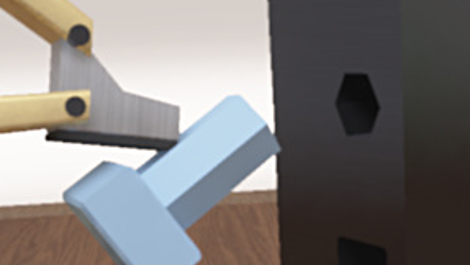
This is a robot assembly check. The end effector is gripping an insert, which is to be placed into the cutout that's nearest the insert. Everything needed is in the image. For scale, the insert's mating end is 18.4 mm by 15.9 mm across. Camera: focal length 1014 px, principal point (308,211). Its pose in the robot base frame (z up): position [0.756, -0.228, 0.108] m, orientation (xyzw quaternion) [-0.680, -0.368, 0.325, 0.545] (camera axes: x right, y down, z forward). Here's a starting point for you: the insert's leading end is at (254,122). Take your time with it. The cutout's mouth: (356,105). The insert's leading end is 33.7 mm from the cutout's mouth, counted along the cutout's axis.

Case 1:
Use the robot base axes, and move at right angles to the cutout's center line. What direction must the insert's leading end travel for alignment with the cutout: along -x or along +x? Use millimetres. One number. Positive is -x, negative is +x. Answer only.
4.6

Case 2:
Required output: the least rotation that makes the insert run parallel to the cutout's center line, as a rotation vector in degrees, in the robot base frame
[-33, -2, 9]

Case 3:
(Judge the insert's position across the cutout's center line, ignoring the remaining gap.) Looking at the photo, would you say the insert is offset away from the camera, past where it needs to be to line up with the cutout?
No

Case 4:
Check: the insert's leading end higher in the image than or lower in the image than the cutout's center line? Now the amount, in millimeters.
1.2 mm lower
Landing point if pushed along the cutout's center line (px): (368,109)
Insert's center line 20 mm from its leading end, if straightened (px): (177,130)

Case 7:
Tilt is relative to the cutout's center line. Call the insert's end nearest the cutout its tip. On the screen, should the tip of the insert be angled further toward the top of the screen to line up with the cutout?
No

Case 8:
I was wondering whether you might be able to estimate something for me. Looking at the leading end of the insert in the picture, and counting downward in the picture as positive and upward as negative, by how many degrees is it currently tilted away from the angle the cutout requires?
-31.7°

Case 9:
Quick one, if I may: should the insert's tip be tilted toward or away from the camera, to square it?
Away

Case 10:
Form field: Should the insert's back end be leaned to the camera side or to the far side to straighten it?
The back end should be leaned 14.4° to the camera side.
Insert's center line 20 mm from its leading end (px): (188,176)
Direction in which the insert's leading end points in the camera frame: [0.73, -0.64, 0.24]
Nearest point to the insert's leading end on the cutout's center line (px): (243,117)

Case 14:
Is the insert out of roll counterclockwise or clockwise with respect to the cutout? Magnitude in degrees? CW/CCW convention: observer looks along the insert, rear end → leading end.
7.5° counterclockwise

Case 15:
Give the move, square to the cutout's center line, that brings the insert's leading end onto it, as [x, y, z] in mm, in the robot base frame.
[-4.6, -0.3, 0.7]
